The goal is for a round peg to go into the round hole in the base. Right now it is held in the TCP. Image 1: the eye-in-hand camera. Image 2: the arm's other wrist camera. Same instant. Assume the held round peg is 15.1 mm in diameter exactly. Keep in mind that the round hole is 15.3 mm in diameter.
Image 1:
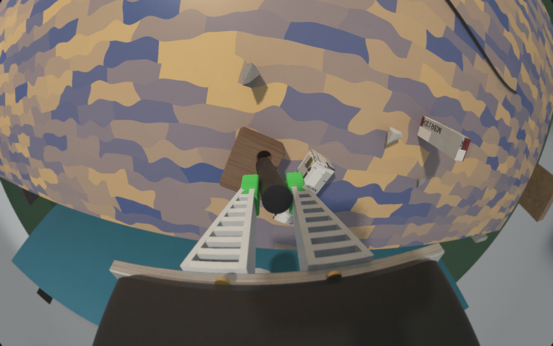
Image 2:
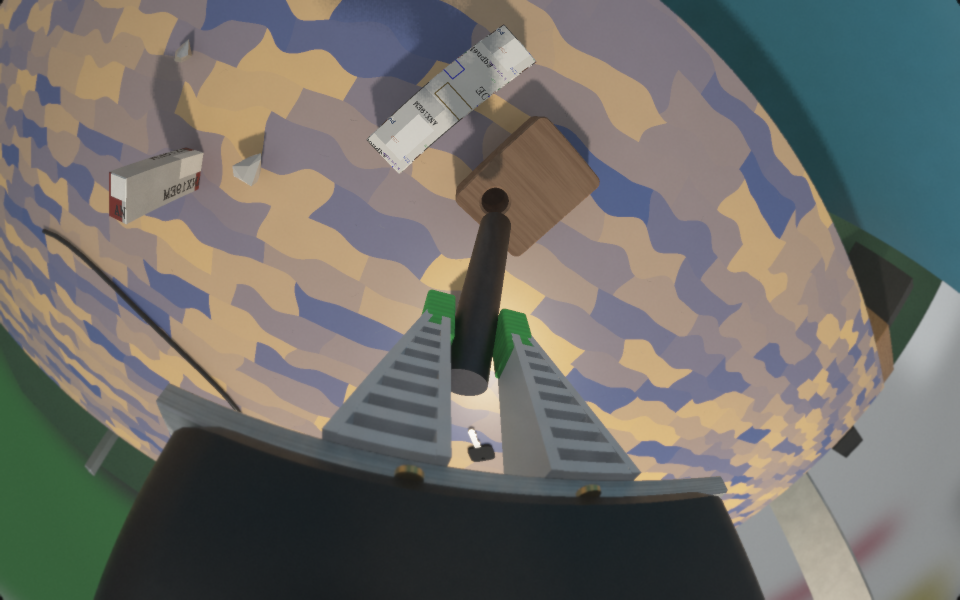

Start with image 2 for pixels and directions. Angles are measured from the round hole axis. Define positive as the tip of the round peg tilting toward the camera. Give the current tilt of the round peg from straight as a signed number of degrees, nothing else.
10

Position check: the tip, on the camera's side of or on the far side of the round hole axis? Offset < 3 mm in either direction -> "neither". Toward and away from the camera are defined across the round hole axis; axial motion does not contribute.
far side

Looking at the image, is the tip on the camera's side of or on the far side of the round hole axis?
far side

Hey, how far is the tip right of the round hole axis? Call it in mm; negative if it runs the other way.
-3.5

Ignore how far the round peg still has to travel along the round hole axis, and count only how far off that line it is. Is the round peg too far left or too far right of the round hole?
left

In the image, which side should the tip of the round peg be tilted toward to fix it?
Left

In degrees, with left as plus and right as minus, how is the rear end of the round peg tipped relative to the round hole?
+14°
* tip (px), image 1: [263, 165]
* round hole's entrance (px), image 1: [264, 158]
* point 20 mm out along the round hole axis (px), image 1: [264, 167]
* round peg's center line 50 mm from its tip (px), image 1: [269, 179]
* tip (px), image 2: [495, 225]
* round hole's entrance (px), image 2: [495, 201]
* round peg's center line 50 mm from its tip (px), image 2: [481, 295]
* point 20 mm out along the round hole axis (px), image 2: [498, 211]
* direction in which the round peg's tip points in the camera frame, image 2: [0.14, -0.69, 0.71]
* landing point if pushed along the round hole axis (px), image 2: [491, 210]
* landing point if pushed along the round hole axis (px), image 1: [264, 153]
